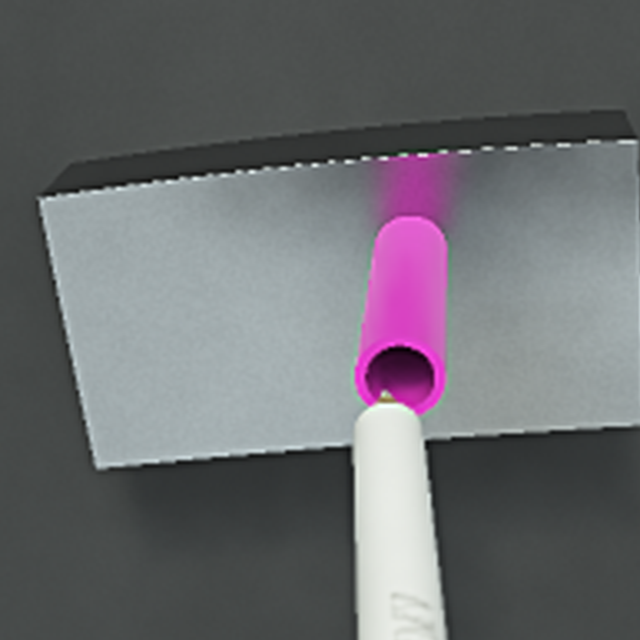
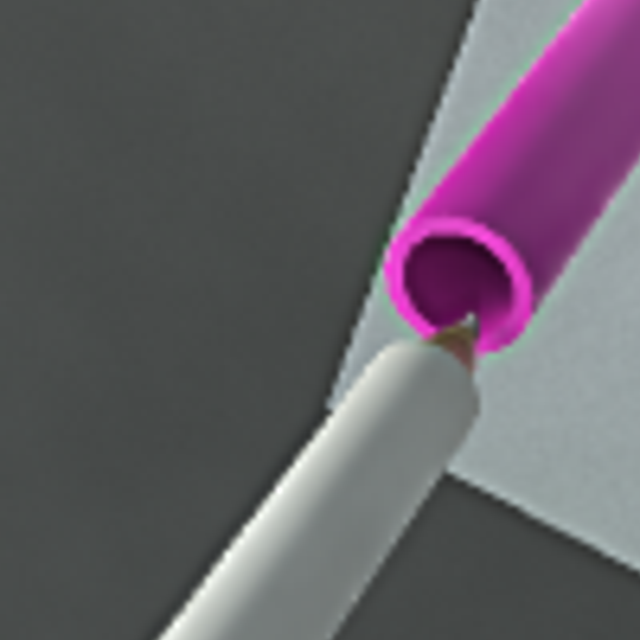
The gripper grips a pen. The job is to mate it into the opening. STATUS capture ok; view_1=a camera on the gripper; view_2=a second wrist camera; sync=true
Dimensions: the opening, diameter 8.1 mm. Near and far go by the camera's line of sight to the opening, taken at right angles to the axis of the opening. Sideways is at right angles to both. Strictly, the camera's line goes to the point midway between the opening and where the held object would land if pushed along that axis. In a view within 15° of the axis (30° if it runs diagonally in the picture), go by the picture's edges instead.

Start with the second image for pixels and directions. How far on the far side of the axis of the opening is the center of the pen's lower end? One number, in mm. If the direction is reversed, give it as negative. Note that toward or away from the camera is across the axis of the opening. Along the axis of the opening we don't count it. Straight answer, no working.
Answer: 1.5

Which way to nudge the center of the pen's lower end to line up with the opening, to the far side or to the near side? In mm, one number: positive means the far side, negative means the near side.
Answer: -1.5

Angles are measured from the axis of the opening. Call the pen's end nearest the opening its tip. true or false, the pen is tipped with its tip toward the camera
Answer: false

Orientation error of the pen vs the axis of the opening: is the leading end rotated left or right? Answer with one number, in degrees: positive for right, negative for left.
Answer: 0

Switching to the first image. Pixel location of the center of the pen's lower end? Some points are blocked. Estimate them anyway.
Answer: (385, 394)

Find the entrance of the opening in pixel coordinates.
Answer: (400, 377)

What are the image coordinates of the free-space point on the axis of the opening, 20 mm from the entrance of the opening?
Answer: (393, 455)

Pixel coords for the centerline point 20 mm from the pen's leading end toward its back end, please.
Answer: (390, 475)

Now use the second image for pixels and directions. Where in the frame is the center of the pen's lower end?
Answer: (474, 321)

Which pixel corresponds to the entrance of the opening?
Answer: (458, 286)

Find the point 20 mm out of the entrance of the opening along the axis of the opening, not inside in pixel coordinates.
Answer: (341, 444)

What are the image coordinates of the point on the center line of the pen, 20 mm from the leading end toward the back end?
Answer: (370, 468)

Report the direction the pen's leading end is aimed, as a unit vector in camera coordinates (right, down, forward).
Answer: [0.39, -0.52, 0.76]

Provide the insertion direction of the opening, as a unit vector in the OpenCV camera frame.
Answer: [0.42, -0.56, 0.72]

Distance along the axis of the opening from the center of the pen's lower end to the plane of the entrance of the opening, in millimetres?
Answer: 0.2 mm

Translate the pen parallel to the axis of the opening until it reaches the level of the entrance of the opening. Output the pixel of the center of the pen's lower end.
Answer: (475, 320)

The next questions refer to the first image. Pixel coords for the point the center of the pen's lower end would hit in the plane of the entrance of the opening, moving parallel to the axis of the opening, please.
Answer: (385, 394)

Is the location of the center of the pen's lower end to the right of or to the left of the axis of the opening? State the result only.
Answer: Left

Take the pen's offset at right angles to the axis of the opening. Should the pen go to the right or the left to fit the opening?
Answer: It should go to the right.

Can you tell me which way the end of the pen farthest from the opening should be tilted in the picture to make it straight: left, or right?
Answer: Left

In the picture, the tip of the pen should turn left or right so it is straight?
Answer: right
